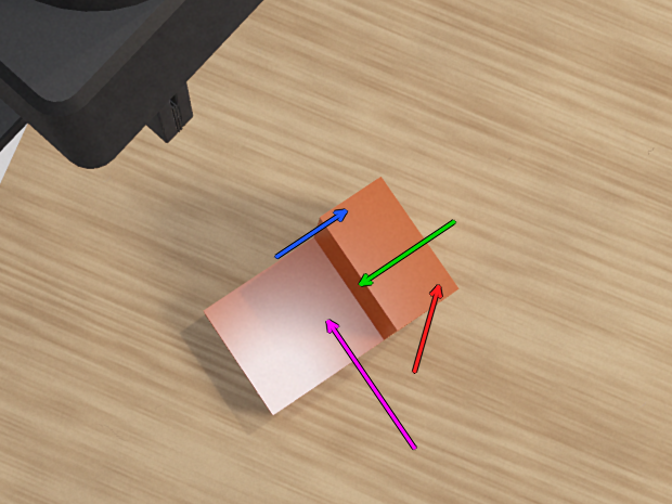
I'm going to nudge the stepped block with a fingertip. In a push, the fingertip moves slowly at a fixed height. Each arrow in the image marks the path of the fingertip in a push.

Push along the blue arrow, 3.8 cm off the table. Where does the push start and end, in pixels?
From (276, 256) to (344, 211)

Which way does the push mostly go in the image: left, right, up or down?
right

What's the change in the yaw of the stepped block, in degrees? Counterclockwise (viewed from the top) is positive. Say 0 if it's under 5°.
-27
